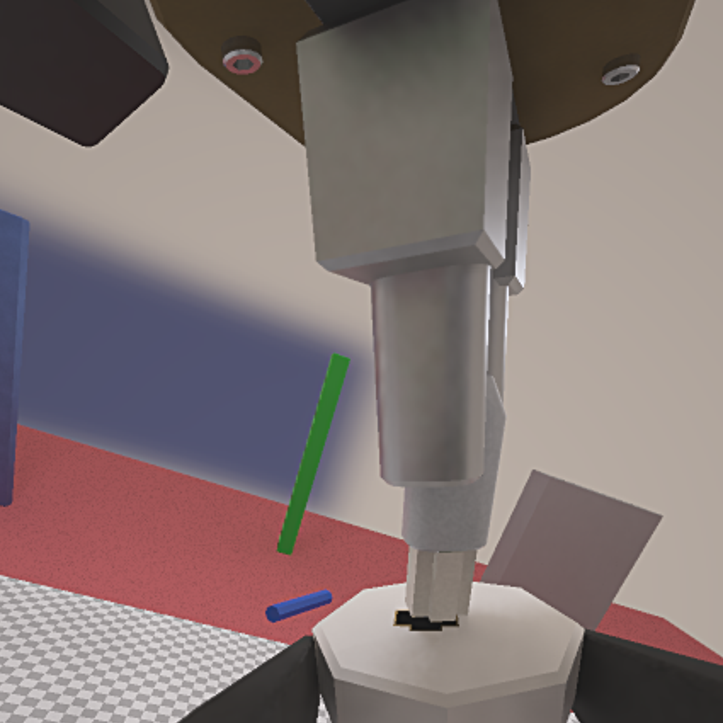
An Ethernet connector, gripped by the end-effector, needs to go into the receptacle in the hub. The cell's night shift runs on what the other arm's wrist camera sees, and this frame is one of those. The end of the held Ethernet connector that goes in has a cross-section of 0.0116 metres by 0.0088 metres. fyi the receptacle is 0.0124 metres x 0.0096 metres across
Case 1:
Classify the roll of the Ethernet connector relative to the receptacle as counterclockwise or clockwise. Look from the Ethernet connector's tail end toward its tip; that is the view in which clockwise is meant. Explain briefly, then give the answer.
Across its tip, its midline runs from [408, 610] to [462, 607]
Matched to the receptacle, that would run from [407, 606] to [463, 611]
So it's rolled about 14° counterclockwise
So: Counterclockwise
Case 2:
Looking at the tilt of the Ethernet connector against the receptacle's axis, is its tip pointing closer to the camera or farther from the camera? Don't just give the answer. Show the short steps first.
Tip at [435, 609]
20 mm back along its center line: [445, 515]
If it were straight, that would be at [435, 514]
The difference has a component of 1.4 px closer to the camera
At about 1.29 px/mm, that's 1.4 / 1.29 = 1.1 mm
Its tail end leans asin(1.1 / 20) = 3° that way, so its tip points farther from the camera
So: Farther
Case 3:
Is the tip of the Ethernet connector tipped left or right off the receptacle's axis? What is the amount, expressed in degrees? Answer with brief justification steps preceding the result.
Tip at [435, 609]
20 mm back along its center line: [445, 515]
If it were straight, that would be at [435, 514]
The difference has a component of 9.9 px right
At about 5.35 px/mm, that's 9.9 / 5.35 = 1.9 mm
Its tail end leans asin(1.9 / 20) = 5° that way, so its tip points left
So: Left, 5°
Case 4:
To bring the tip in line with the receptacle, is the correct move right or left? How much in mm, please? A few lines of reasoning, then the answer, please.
Tip at [435, 609], receptacle at [425, 617]
Gap along the axis ≈ 2.0 mm
Pushed straight in, it lands at [435, 617]
Its miss has a component of 9.7 px right
Scale that way ≈ 4.83 px/mm
Offset = 9.7 / 4.83 = 2.0 mm
So: Left, 2.0 mm
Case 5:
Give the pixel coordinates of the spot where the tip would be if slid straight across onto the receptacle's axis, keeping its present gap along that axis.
[425, 609]
